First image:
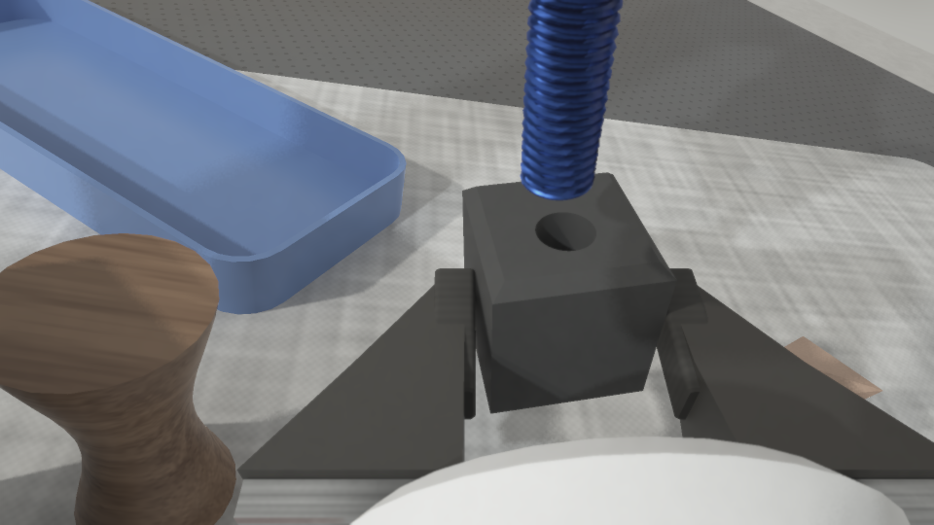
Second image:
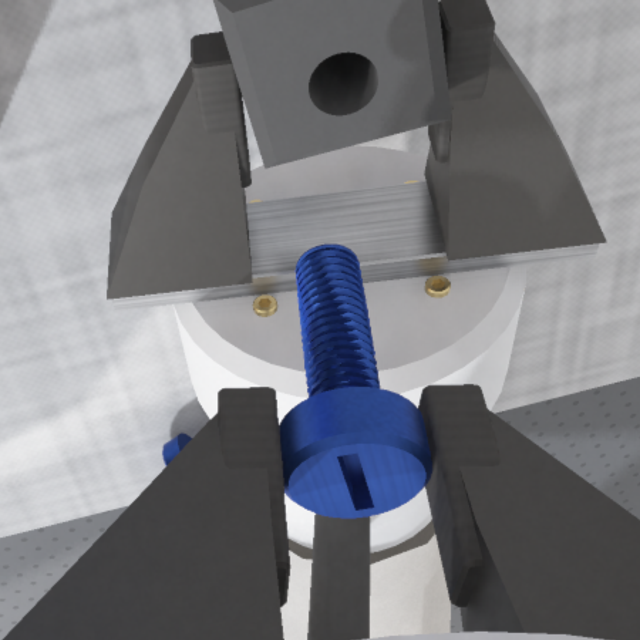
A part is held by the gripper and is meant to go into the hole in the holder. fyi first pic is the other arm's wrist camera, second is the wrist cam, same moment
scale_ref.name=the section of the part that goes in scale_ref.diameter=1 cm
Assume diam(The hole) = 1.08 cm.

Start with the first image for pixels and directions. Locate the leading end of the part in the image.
[556, 179]
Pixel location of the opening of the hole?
[565, 231]
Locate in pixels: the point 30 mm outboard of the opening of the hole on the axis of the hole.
[585, 71]
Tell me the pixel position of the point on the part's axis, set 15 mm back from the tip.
[567, 74]
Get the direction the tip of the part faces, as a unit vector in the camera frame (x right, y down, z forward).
[0.02, 0.71, 0.70]
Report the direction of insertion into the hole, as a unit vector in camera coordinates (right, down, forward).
[0.01, 0.74, 0.67]
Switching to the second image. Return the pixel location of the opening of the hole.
[343, 84]
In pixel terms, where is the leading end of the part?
[326, 266]
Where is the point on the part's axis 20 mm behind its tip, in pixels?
[340, 365]
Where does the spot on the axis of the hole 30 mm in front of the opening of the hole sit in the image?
[368, 202]
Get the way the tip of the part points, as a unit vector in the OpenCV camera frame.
[0.01, -0.77, 0.64]
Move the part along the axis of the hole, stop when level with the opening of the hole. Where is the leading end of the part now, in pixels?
[313, 177]
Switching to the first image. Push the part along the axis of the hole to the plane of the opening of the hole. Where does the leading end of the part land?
[544, 298]
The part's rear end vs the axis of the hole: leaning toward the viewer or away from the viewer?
toward
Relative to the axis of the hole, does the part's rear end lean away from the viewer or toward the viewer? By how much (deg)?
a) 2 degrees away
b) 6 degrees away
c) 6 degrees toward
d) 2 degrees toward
d
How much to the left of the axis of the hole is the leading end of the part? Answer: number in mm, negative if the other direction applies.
2.2
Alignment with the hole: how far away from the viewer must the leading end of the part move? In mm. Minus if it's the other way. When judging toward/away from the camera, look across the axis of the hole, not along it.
17.4
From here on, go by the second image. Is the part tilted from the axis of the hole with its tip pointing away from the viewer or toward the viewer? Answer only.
toward
